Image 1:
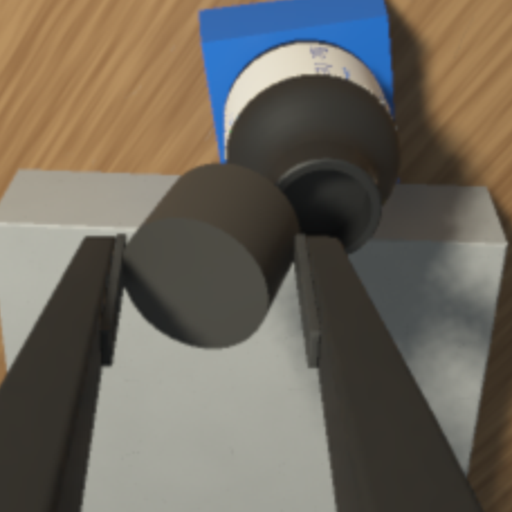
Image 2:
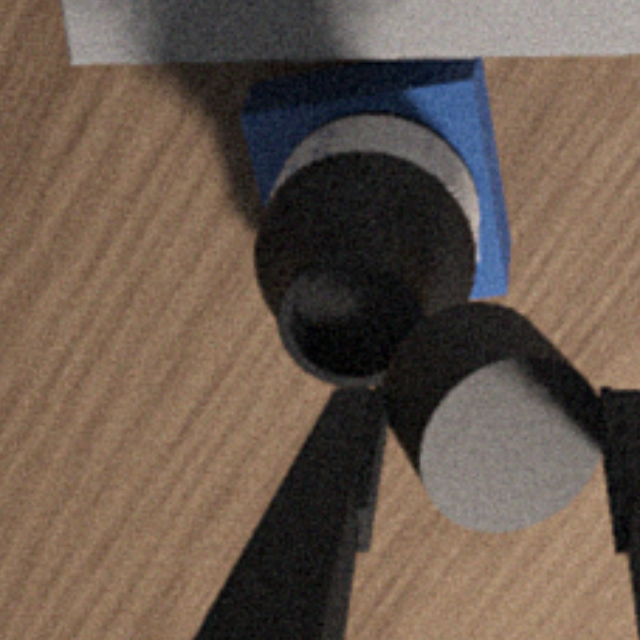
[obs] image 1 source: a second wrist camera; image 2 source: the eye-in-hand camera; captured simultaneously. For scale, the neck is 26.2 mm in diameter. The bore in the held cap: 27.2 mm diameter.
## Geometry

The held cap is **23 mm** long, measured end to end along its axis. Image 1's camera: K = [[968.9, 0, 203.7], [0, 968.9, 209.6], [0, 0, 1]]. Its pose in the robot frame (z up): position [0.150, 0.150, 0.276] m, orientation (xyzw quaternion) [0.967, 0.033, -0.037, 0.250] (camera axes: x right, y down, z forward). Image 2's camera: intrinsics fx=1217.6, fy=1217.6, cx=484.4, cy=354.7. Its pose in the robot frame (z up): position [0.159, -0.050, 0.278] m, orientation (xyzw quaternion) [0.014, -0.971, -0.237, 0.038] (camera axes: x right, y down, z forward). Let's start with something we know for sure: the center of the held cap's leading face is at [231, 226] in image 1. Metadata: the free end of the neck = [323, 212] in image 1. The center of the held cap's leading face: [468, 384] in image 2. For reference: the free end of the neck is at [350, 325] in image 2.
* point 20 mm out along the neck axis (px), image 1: [333, 258]
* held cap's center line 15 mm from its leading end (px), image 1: [206, 264]
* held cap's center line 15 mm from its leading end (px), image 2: [498, 424]
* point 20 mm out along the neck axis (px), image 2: [337, 380]
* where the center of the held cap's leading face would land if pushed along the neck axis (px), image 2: [469, 346]
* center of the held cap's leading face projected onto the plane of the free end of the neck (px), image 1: [230, 195]

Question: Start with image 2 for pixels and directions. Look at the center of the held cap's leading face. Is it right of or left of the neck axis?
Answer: right

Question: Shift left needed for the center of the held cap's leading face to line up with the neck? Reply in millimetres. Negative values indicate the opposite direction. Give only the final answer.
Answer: 21.3

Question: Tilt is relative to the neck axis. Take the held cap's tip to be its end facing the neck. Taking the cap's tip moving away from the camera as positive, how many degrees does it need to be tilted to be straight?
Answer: -6°

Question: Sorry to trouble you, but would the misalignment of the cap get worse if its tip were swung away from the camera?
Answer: Yes

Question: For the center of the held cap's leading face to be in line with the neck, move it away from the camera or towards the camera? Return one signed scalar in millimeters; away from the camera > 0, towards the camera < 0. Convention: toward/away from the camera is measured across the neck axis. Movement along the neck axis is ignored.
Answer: -0.9

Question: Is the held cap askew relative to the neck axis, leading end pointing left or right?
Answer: left

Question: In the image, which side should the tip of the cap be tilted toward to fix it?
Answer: Right

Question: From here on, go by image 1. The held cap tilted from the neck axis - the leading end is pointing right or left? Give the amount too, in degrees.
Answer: 20° right

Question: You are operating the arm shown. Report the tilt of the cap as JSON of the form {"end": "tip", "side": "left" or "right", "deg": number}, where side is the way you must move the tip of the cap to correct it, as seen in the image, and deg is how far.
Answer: {"end": "tip", "side": "left", "deg": 20}
